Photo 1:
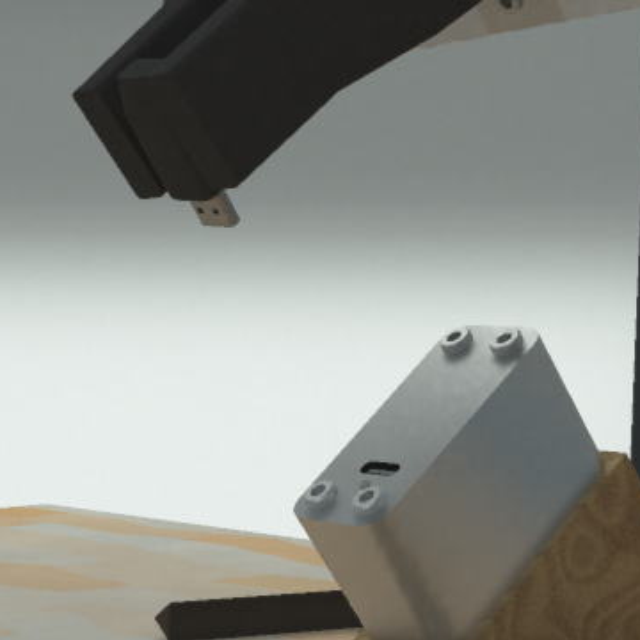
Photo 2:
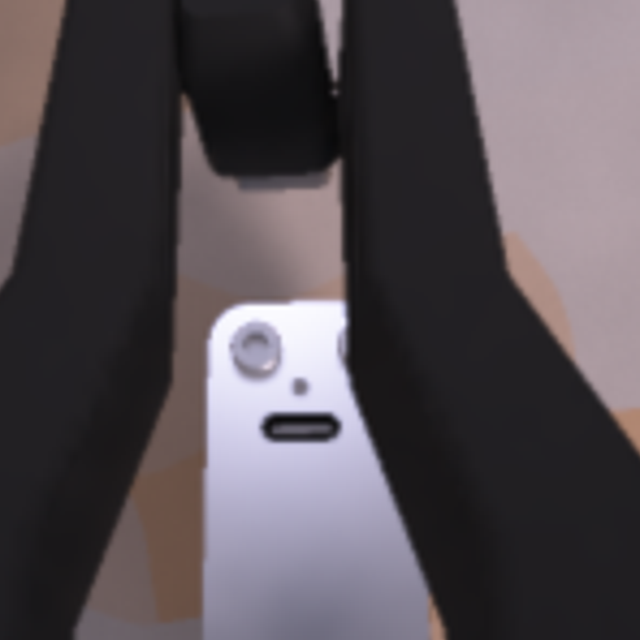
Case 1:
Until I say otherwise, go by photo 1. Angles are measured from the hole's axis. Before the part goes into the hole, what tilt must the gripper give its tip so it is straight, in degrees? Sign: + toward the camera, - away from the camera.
+3°
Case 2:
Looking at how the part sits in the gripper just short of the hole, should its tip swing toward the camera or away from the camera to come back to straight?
Its tip should swing 3° toward the camera.
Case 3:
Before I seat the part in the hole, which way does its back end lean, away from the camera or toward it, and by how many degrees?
Toward the camera, by 3 degrees.
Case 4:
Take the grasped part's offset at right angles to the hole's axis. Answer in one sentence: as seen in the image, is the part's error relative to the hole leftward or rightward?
Its error is leftward.
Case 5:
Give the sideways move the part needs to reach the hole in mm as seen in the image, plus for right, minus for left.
+2 mm
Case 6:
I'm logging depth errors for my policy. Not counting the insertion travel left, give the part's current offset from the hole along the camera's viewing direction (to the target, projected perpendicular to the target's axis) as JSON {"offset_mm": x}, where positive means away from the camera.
{"offset_mm": -1}
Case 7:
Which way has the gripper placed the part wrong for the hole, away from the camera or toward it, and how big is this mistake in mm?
Toward the camera, 1 mm.
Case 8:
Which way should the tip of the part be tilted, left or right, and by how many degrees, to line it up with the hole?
Right, 2 degrees
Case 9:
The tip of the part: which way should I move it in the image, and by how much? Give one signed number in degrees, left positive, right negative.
-2°
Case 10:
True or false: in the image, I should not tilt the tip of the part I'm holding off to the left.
True
